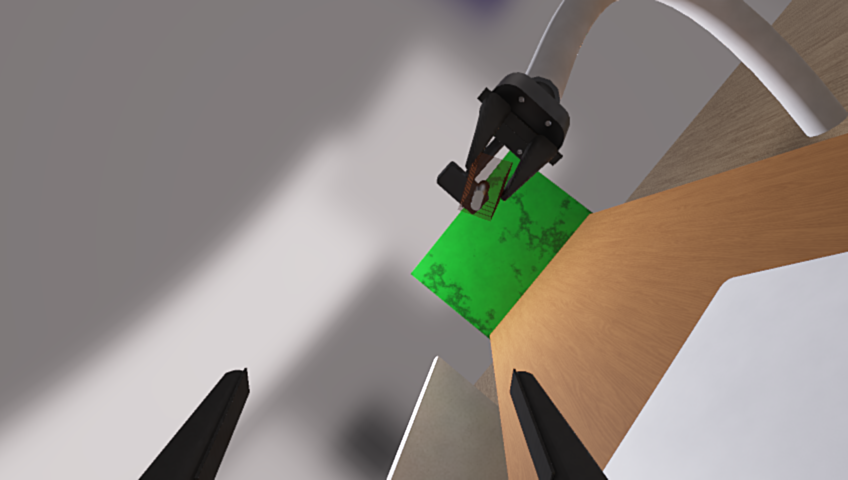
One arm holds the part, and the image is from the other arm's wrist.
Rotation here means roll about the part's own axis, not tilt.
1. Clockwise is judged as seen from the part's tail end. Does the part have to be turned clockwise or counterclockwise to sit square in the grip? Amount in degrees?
counterclockwise, 24 degrees
